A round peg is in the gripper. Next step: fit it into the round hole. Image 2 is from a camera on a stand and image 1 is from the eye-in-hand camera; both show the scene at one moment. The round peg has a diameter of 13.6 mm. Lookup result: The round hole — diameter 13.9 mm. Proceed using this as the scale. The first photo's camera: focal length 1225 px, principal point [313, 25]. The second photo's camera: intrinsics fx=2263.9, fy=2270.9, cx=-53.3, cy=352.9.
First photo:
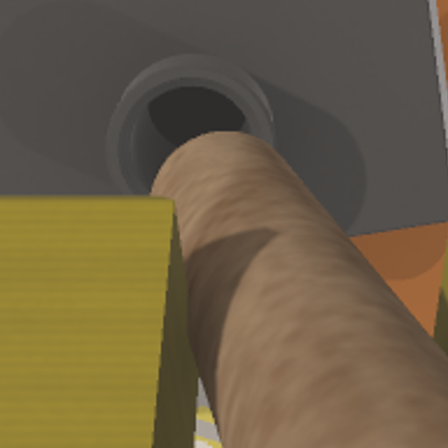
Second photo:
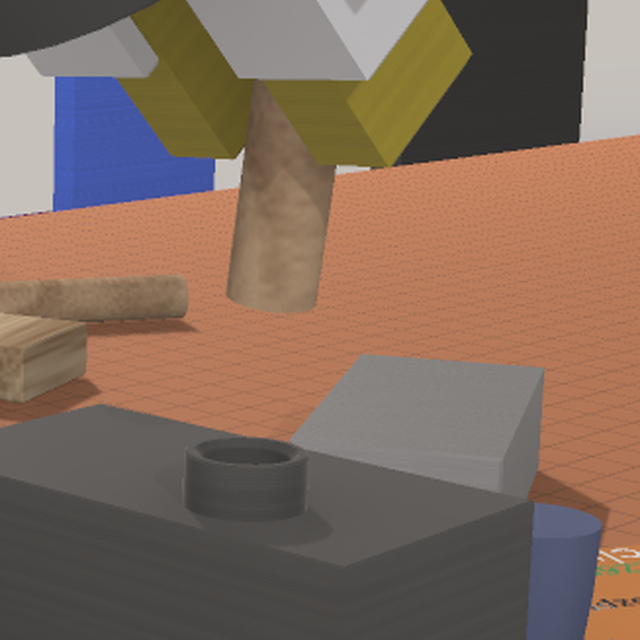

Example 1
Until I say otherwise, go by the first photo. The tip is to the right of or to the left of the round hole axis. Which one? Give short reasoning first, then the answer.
Tip at [223, 203], round hole at [191, 149]
Gap along the axis ≈ 24.4 mm
Pushed straight in, it lands at [225, 146]
Its miss has a component of 33.9 px to the right
Scale that way ≈ 9.0 px/mm
Offset = 33.9 / 9.0 = 3.8 mm
So: right
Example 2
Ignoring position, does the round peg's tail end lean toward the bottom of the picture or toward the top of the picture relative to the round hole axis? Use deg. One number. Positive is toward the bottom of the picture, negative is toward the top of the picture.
+1
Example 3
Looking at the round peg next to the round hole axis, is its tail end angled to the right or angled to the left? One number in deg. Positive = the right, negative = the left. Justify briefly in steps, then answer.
Tip at [223, 203]
30 mm back along its center line: [289, 323]
If it were straight, that would be at [221, 320]
The difference has a component of 68.3 px to the right
At about 14.75 px/mm, that's 68.3 / 14.75 = 4.6 mm
Its tail end leans asin(4.6 / 30) = 9° that way, so its tip points to the left
So: +9
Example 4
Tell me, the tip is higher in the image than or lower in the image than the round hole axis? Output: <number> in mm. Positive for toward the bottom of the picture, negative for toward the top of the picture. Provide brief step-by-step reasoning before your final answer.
Tip at [223, 203], round hole at [191, 149]
Gap along the axis ≈ 24.4 mm
Pushed straight in, it lands at [225, 146]
Its miss has a component of 2.7 px toward the top of the picture
Scale that way ≈ 8.85 px/mm
Offset = 2.7 / 8.85 = 0.3 mm
So: -0.3
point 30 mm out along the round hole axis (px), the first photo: [180, 225]
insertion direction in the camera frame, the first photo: [-0.07, -0.12, 0.99]
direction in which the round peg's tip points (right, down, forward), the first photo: [-0.22, -0.13, 0.97]
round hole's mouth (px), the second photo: [246, 451]
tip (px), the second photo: [270, 298]
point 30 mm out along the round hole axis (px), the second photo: [252, 257]
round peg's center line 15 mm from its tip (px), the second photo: [284, 202]
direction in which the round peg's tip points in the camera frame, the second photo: [-0.08, 0.94, 0.34]
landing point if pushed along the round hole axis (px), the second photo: [265, 455]
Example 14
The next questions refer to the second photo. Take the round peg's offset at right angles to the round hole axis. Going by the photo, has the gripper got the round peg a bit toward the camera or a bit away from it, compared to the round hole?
A bit toward the camera, 2.5 mm.
